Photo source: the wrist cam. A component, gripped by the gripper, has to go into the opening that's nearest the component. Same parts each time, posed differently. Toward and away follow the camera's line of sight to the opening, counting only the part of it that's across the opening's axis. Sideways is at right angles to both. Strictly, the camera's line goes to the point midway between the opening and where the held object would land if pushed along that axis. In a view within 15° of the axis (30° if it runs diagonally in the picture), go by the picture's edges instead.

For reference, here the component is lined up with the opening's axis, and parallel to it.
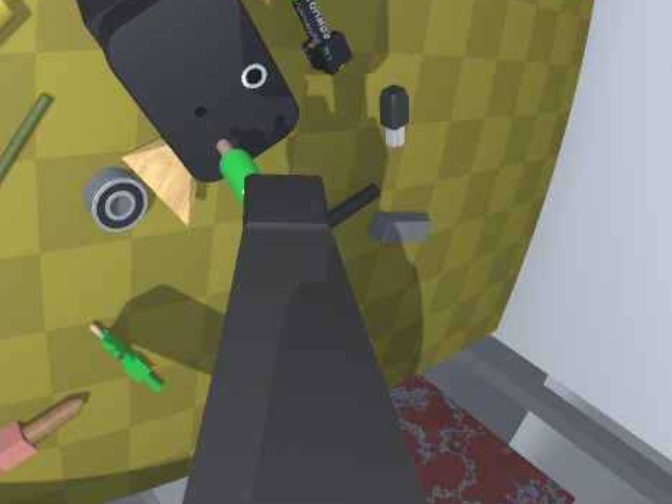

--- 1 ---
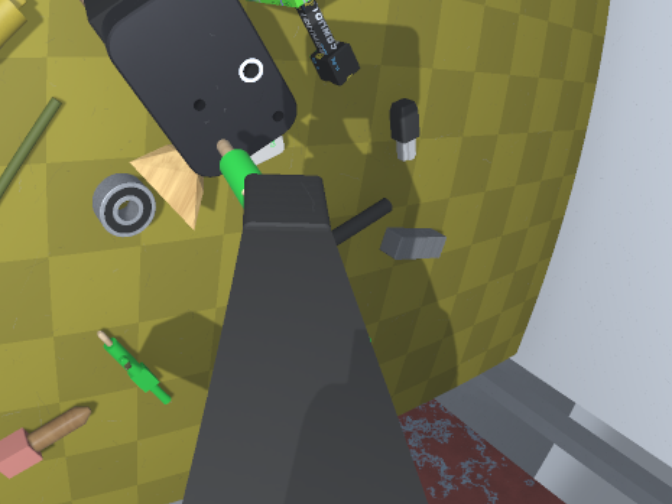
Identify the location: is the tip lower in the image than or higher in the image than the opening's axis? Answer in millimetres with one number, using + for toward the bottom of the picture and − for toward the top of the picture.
1.4
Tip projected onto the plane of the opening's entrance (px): (199, 108)
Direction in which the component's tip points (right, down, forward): [-0.32, -0.50, 0.80]

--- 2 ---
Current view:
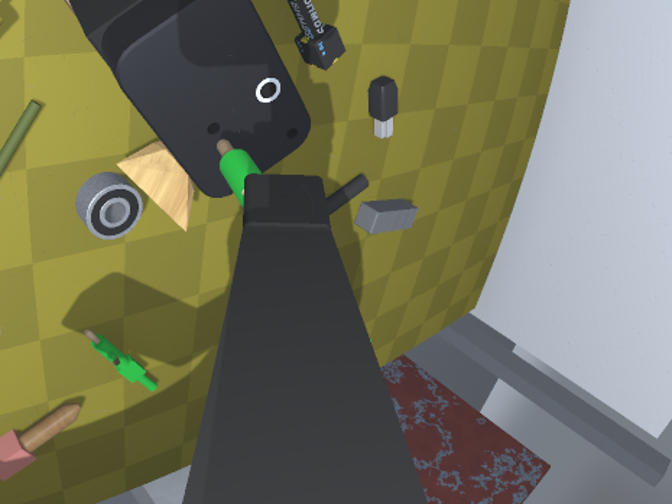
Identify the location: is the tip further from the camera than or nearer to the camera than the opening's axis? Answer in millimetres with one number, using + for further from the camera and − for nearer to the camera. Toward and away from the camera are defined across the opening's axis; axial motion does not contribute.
-1.8
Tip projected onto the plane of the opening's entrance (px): (209, 126)
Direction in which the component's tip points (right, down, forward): [-0.32, -0.50, 0.80]
